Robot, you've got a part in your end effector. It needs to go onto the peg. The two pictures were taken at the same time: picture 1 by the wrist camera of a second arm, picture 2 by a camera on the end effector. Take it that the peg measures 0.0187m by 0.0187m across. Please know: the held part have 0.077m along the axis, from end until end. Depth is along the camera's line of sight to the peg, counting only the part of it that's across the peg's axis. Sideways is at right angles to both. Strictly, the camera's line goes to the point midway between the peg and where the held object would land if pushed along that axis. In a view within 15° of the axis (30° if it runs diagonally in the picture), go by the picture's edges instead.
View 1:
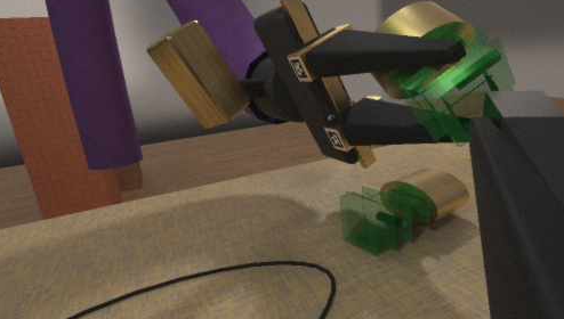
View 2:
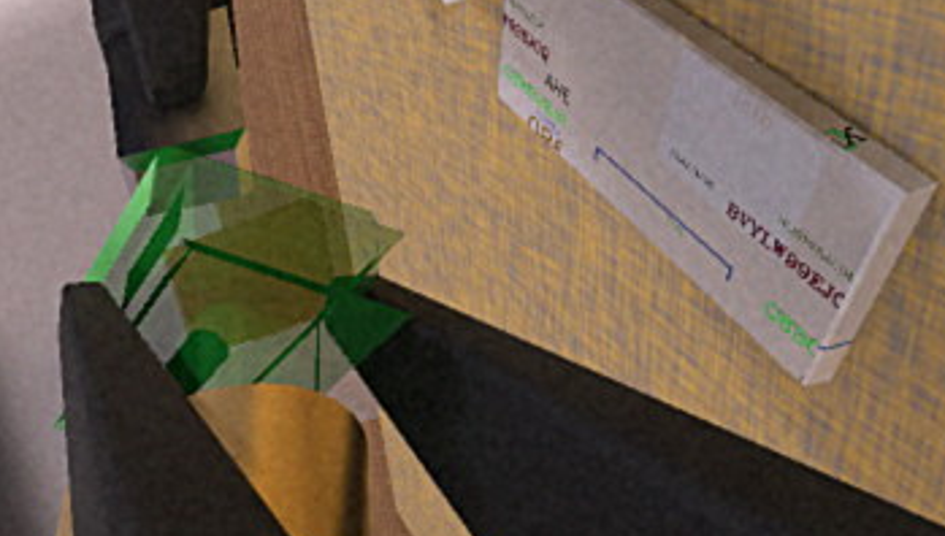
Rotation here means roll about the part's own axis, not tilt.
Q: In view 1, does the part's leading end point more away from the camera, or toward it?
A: Toward

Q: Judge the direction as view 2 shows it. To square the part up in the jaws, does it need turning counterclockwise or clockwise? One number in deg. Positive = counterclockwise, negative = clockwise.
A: 13

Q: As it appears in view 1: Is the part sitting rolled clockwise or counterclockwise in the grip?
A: Counterclockwise

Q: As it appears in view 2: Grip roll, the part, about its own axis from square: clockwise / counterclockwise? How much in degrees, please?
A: Clockwise, 13°
